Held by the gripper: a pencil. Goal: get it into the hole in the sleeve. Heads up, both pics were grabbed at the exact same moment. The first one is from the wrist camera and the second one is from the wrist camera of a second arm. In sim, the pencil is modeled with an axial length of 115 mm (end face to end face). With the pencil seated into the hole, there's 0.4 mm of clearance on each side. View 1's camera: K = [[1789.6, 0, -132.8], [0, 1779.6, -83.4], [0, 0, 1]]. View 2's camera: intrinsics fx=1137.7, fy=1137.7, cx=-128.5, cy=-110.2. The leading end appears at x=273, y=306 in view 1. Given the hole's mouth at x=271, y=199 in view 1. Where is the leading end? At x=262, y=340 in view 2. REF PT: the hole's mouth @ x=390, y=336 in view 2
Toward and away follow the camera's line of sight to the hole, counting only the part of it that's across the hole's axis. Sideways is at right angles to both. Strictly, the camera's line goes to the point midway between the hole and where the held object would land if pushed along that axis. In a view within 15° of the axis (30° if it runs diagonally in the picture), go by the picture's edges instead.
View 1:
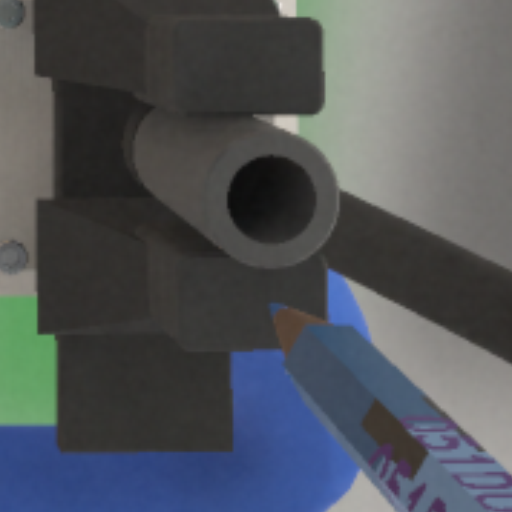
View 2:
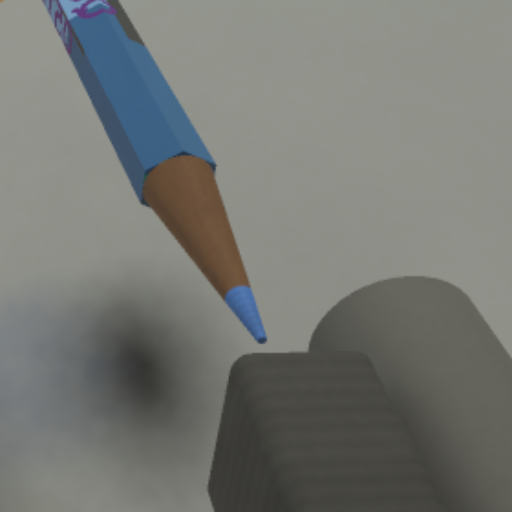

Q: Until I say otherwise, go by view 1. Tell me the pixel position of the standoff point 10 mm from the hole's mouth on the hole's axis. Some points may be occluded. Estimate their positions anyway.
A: x=299, y=216
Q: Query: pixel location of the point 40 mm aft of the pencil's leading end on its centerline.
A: x=409, y=449
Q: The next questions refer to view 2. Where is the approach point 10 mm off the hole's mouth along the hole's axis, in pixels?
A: x=336, y=246
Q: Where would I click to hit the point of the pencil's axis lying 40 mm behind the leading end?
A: x=108, y=55
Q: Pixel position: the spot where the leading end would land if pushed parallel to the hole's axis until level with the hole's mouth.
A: x=263, y=342
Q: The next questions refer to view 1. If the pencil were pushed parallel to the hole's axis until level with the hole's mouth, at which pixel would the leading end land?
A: x=272, y=305
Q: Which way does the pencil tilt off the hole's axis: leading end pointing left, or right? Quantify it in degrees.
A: 0 deg
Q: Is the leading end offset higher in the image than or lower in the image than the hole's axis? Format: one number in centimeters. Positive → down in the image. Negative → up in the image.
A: 1.0
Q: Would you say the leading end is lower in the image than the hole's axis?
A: yes
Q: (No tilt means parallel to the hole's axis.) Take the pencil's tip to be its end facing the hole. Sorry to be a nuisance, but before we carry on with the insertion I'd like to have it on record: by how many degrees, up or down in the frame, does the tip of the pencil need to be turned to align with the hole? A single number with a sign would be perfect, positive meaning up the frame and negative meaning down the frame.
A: -3°
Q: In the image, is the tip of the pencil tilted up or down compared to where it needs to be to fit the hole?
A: up
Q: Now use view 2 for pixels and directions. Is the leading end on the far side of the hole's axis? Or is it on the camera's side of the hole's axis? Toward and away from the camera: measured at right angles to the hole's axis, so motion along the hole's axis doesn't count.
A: camera's side
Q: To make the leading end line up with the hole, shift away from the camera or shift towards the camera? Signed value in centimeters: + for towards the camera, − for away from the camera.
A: -0.5
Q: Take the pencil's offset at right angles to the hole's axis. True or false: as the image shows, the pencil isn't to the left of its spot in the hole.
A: False
